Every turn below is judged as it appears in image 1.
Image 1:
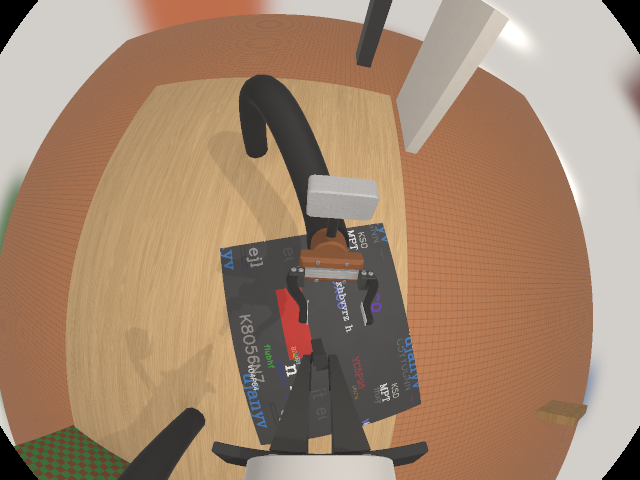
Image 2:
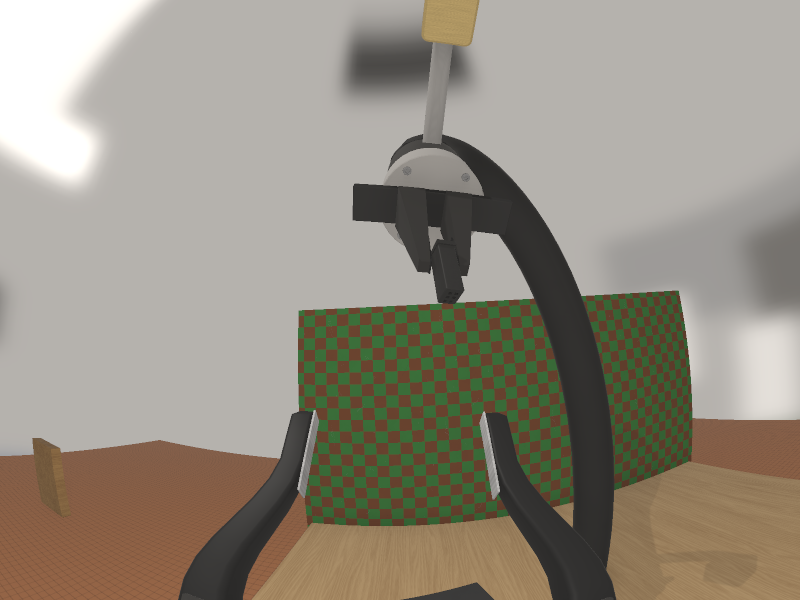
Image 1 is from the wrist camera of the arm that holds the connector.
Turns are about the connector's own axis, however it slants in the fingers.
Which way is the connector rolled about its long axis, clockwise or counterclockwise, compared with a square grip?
Counterclockwise
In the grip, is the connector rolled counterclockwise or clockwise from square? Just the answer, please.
Counterclockwise
